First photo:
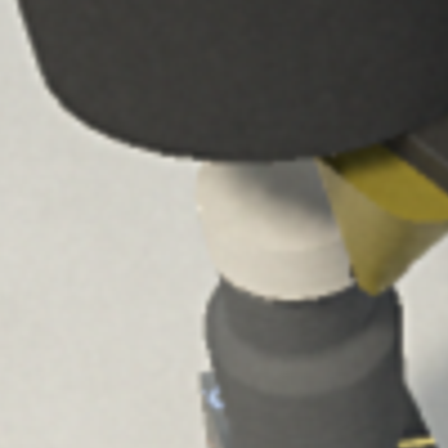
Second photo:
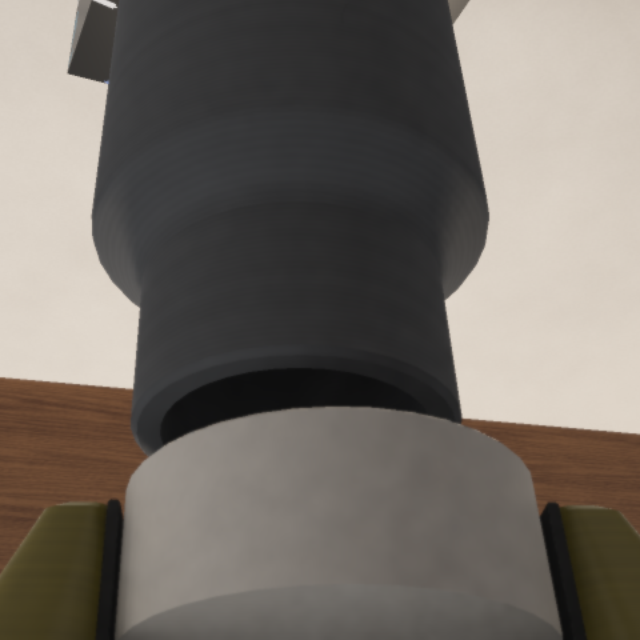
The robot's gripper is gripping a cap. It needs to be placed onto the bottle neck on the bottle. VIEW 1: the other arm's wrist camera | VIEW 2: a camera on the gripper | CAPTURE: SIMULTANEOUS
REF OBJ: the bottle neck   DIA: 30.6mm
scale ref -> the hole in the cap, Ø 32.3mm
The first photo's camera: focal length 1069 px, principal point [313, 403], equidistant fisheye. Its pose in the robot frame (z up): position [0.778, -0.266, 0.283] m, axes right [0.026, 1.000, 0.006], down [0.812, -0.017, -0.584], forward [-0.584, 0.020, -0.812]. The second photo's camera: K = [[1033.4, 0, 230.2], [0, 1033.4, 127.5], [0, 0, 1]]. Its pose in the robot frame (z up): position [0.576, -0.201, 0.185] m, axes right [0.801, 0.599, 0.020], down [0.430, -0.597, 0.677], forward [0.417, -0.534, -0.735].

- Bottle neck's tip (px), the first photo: [292, 243]
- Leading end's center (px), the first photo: [298, 227]
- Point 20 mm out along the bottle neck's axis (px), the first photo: [281, 169]
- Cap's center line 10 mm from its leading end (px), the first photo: [293, 190]
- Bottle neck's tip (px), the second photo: [295, 435]
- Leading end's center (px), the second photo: [327, 500]
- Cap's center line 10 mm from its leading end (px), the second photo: [333, 620]
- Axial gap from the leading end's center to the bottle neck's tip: 6.2 mm
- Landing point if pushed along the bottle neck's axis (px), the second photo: [323, 434]
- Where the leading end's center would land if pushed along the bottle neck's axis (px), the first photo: [301, 249]
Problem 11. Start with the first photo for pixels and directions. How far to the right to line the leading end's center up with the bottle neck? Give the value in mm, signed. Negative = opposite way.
-1.7
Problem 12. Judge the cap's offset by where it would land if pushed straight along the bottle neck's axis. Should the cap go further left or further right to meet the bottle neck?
left
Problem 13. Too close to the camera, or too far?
Too close.
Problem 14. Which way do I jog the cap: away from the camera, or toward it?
away
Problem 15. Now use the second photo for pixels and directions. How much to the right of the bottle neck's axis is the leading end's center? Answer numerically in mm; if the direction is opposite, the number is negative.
+2.6
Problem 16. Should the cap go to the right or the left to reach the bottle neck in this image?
The left
